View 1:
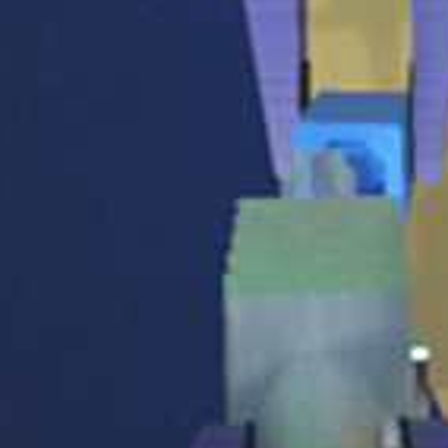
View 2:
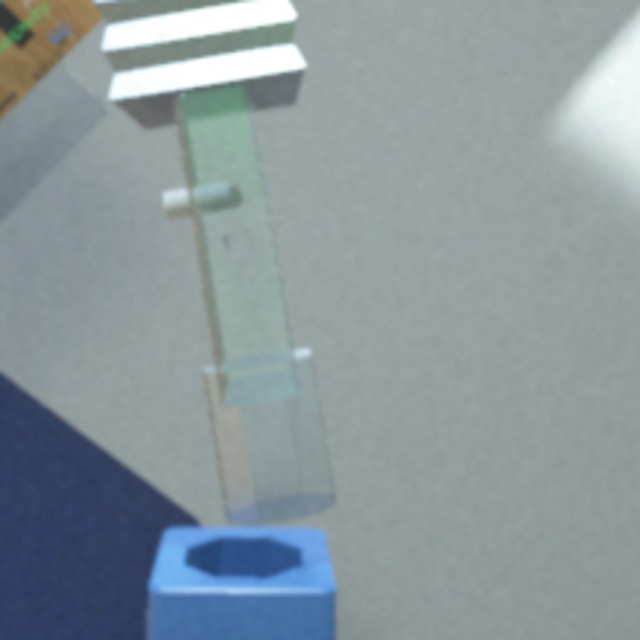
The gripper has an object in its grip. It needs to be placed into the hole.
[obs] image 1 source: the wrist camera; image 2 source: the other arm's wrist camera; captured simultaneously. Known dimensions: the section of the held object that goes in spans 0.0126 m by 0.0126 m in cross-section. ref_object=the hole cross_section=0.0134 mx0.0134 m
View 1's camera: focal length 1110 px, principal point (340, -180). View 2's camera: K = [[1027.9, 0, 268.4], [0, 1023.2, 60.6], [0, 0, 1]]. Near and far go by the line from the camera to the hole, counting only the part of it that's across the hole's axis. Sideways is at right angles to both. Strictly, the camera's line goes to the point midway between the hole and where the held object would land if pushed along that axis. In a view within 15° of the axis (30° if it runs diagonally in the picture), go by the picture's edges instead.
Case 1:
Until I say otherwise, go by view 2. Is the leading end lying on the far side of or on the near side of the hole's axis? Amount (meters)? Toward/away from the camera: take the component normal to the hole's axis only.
0.0003 m to the near side
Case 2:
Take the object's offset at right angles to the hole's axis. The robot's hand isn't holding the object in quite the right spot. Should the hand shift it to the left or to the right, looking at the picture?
It should shift it to the left.
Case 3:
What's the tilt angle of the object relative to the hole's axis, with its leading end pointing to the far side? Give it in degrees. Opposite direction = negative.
-2
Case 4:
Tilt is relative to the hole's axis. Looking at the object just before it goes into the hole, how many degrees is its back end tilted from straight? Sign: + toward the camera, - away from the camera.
-2°
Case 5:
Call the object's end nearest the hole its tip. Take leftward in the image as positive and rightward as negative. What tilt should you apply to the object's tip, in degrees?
10°
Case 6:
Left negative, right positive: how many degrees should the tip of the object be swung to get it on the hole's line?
-10°
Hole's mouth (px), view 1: (347, 178)
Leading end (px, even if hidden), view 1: (318, 185)
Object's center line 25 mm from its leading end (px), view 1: (319, 246)
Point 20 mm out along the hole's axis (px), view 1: (329, 218)
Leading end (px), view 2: (281, 509)
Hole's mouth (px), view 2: (243, 555)
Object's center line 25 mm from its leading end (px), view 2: (246, 291)
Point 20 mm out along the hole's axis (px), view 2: (245, 377)
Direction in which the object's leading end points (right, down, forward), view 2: [0.17, 0.97, -0.16]
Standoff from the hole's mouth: 0.0052 m
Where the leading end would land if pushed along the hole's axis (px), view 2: (281, 556)
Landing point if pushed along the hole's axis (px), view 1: (323, 176)
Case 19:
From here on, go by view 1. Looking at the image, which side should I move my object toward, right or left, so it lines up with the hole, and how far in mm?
Right, 4.0 mm
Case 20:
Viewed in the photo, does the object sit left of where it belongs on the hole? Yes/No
Yes
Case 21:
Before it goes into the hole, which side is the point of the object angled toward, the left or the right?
It's angled toward the left.
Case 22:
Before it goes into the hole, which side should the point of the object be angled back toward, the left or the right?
It should be angled back toward the right.
